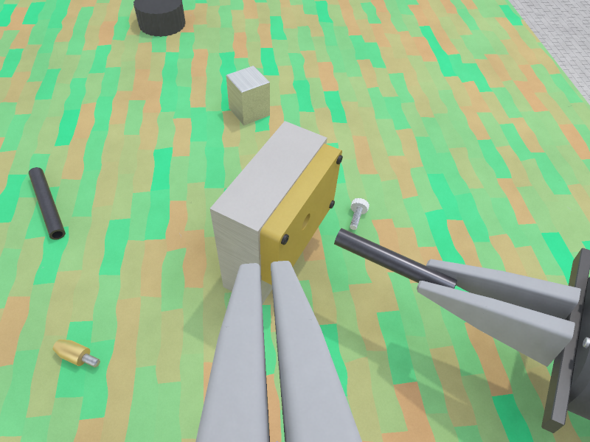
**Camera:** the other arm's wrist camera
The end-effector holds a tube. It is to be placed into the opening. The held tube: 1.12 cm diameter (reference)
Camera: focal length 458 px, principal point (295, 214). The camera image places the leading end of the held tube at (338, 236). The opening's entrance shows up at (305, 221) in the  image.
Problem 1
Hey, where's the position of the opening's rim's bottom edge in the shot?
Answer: (302, 230)

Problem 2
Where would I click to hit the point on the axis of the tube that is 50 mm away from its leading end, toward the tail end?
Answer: (414, 270)

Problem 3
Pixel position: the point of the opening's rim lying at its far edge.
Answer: (307, 222)

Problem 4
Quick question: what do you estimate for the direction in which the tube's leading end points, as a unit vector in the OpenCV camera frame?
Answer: [-0.88, -0.40, 0.26]

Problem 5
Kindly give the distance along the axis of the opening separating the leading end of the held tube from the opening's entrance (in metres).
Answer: 0.022 m

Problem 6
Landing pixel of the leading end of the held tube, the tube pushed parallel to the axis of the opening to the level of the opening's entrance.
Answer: (306, 221)

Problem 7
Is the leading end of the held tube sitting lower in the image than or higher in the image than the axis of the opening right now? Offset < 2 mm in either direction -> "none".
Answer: none

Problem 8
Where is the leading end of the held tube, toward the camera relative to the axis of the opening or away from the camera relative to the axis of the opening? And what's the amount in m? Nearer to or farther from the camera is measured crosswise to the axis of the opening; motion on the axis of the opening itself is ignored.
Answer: Hard to tell from this view: probably between 0.010 m toward and 0.002 m away. A closer look or another angle would help.

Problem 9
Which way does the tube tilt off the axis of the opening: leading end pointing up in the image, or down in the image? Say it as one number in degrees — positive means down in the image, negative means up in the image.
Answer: 0
